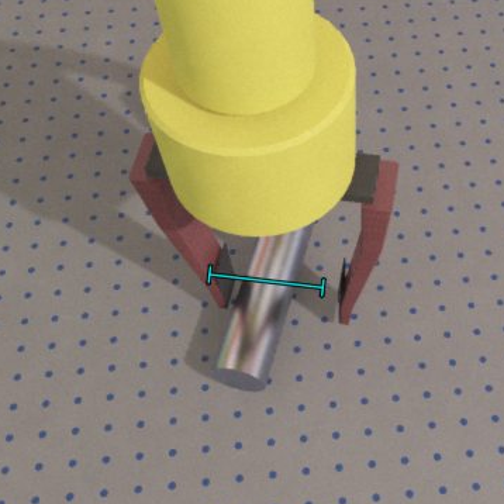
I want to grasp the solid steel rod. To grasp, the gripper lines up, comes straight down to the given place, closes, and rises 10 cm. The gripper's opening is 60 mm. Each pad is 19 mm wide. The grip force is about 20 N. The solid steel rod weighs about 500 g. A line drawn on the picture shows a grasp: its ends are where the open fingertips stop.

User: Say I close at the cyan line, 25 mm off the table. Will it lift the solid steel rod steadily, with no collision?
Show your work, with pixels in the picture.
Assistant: Open fingertips: [209, 274] and [322, 287]
Way in: clear.
The fingers overlap it by 3 mm from their tips.
They meet a corner or a slope.
That's too steep for friction to hold.
Answer: No
